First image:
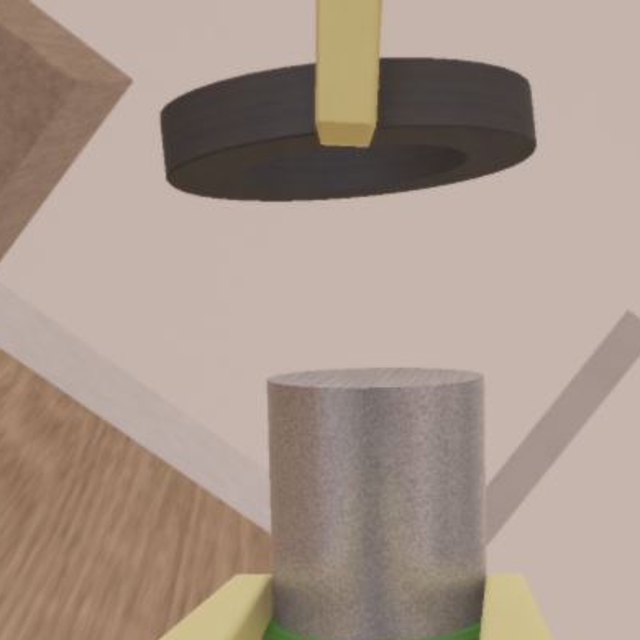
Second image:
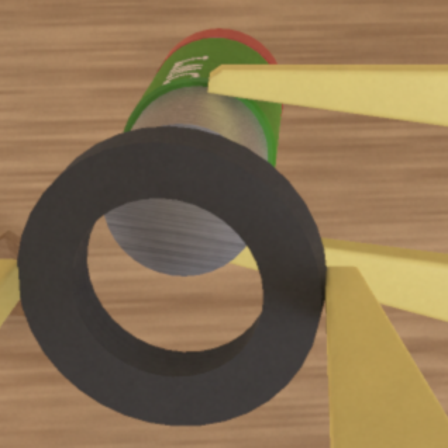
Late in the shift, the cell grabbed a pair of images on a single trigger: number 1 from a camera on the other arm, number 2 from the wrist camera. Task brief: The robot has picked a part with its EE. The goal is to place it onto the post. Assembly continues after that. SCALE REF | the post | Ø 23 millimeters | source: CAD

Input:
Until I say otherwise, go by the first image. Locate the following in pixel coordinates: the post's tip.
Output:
(376, 376)

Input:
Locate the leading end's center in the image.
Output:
(354, 169)

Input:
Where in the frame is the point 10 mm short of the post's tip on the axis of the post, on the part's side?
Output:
(374, 282)

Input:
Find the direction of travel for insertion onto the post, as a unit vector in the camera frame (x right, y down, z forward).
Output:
[0.01, 0.99, 0.12]

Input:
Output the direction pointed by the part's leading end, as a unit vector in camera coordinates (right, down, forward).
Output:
[0.10, 0.99, 0.01]

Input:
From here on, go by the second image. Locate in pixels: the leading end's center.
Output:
(178, 267)

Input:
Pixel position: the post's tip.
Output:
(181, 201)

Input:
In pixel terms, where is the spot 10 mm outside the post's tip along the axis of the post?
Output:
(173, 223)

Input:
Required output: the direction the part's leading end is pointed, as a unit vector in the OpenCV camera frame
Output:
[0.16, -0.29, 0.94]

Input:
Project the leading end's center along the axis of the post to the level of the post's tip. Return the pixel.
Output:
(194, 214)

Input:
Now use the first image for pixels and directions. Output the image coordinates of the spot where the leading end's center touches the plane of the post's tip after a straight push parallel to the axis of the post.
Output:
(358, 378)

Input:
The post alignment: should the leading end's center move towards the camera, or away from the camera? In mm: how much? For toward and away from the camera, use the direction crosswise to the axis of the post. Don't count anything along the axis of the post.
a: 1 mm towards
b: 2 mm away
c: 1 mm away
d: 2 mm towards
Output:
b

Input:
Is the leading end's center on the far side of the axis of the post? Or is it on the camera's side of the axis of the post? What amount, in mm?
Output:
Camera's side, 2 mm

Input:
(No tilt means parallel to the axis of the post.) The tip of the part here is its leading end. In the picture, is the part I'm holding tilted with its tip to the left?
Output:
No

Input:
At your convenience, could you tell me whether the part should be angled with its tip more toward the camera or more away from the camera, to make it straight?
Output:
Away
